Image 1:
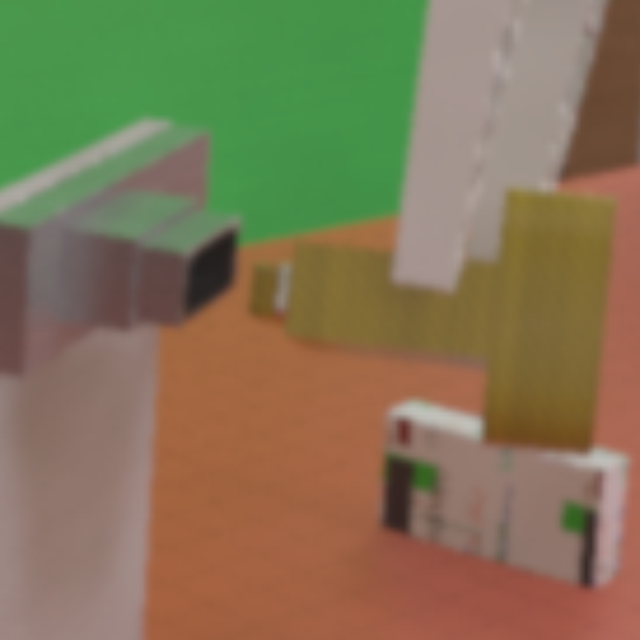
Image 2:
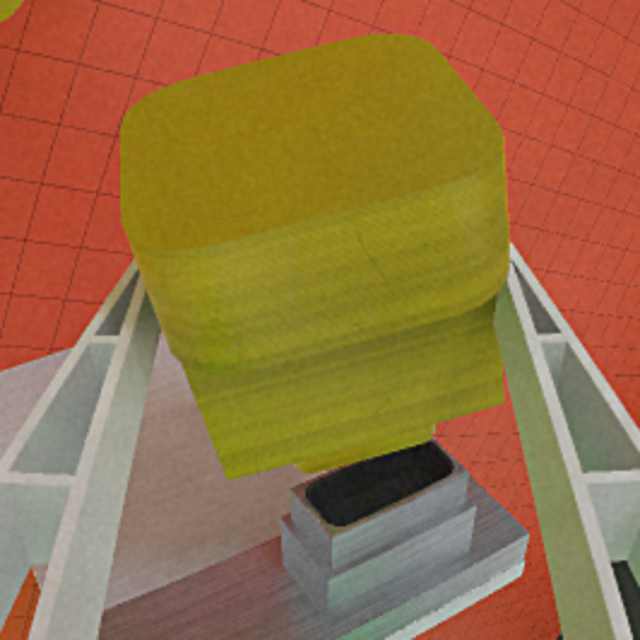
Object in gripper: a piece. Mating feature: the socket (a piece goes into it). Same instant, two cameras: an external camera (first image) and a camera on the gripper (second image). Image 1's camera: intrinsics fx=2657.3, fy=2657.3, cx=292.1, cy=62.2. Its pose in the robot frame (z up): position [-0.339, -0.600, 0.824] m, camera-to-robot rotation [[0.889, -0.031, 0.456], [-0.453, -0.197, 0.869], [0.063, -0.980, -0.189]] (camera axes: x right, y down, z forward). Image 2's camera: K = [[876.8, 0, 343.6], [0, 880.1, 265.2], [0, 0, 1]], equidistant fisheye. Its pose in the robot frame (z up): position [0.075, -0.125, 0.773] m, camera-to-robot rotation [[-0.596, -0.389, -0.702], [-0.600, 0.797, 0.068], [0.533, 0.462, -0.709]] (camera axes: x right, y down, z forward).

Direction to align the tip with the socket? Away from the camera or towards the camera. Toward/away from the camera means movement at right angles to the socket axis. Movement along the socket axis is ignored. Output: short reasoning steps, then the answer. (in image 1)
Image 1: tip at [258, 293], socket at [212, 271]
Image 2: tip at [362, 438], socket at [381, 479]
Let g be the gap along the axis, d the offset away from image 1's camera, and s the offset downward in image 1
s ≈ 3.3 mm
In image 1 it looks 11.1 mm out along the axis: 0.95 g + 0.32 d = 11.1
In image 2 it looks -4.4 mm across the axis (right is positive): -0.94 d - 0.34 s = -4.4
Solving: g = 10.5 mm, d = 3.5 mm
Answer: Towards

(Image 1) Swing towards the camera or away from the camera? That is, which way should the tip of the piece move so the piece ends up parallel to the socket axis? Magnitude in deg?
Away, 10°

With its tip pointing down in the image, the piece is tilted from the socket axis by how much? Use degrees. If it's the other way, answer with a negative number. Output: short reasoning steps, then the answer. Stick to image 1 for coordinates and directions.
Tip at [258, 293]
50 mm back along its center line: [479, 317]
If it were straight, that would be at [472, 326]
The difference has a component of 9.8 px up in the image
At about 4.53 px/mm, that's 9.8 / 4.53 = 2.2 mm
Its back end leans asin(2.2 / 50) = 3° that way, so its tip points down in the image
Answer: 3

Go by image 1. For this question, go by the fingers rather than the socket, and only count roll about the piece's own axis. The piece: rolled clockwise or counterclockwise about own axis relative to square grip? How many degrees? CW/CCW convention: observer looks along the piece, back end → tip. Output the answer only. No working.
Counterclockwise, 12°

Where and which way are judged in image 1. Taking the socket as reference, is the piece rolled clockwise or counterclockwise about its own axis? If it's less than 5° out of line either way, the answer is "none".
Clockwise

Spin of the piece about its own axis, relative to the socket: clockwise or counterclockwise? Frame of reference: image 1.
Clockwise

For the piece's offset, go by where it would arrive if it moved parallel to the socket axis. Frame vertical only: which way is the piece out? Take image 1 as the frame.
Toward the bottom

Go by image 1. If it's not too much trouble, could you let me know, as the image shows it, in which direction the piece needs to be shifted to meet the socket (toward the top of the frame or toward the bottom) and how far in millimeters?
Toward the top of the frame, 3.3 mm

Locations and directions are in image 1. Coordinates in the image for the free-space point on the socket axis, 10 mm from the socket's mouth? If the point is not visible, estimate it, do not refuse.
[253, 277]

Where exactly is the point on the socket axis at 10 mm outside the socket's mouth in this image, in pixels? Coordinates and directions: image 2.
[382, 447]

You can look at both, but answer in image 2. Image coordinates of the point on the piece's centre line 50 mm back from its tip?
[323, 257]

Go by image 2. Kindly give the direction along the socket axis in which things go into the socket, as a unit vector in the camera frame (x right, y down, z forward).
[-0.01, 0.84, 0.54]

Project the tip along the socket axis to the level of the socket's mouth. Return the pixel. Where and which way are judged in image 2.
[361, 472]

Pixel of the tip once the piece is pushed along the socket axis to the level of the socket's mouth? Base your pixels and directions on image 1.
[214, 286]

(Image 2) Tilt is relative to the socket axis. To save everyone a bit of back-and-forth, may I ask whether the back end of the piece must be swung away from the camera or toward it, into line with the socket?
Away

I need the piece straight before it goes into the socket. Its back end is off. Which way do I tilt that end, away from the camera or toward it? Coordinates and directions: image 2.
Away from the camera.

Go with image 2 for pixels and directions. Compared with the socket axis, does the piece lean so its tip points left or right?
Right

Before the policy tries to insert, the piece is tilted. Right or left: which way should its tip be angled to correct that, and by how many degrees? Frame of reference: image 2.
Left, 9 degrees

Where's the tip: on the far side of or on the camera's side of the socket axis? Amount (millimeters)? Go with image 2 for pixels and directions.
Far side, 2.0 mm

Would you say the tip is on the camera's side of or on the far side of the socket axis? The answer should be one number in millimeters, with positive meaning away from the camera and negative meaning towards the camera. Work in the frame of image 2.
2.0
